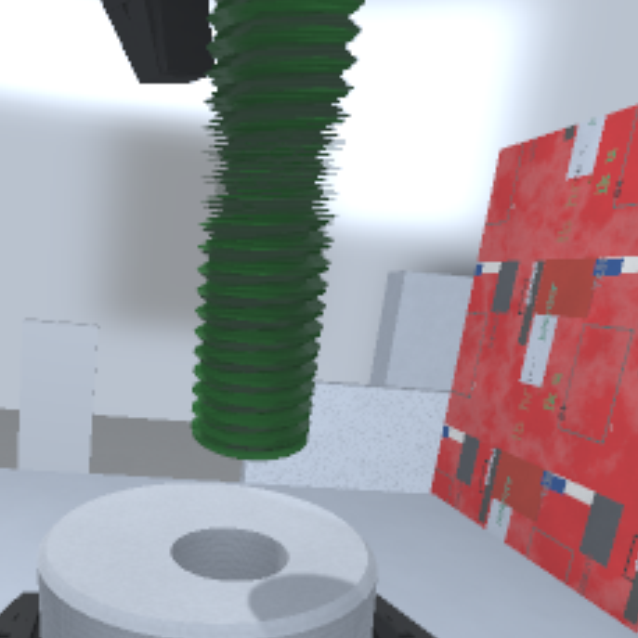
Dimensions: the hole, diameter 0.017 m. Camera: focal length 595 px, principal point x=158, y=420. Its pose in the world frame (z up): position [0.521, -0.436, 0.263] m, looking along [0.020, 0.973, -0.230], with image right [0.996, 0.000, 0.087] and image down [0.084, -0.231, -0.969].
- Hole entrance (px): x=229, y=552
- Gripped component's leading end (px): x=248, y=436
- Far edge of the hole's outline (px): x=230, y=528
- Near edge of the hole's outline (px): x=227, y=581
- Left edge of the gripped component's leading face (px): x=195, y=432
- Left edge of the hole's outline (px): x=170, y=548
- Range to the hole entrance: 8.9 cm
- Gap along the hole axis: 17.8 mm
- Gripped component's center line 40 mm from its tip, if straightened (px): x=260, y=109
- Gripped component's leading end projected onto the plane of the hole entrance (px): x=244, y=558
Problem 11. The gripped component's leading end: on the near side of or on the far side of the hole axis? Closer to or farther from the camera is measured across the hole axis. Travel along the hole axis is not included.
Near side
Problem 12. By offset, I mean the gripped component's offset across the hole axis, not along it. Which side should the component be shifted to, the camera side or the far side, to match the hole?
The far side, 1.6 mm.
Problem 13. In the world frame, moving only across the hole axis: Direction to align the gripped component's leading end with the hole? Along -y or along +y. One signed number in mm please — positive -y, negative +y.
-1.9
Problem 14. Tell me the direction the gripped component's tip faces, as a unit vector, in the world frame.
[0.07, 0.17, -0.98]
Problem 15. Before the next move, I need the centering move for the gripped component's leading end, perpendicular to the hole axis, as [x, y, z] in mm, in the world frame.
[-1.9, 1.9, -0.2]
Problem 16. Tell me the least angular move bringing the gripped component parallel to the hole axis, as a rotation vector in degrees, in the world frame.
[-9, -1, -1]
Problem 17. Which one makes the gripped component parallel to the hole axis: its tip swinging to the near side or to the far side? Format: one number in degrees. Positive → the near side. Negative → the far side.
9
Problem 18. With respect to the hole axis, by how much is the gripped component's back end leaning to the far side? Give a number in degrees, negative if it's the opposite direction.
-9
